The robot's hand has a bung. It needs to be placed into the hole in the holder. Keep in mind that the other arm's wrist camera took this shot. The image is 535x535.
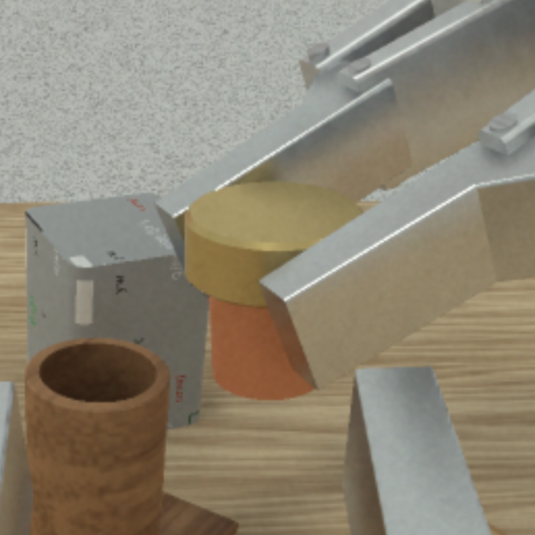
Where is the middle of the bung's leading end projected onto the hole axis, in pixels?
x=98, y=361
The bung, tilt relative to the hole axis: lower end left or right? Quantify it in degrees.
4 degrees right
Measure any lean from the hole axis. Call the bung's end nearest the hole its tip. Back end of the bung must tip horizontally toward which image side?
Right
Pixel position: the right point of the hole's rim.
x=156, y=375
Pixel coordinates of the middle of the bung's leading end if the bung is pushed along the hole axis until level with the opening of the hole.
x=265, y=383
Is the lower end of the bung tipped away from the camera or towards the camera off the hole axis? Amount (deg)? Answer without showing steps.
1 degree towards
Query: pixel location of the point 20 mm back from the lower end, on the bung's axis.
x=271, y=277
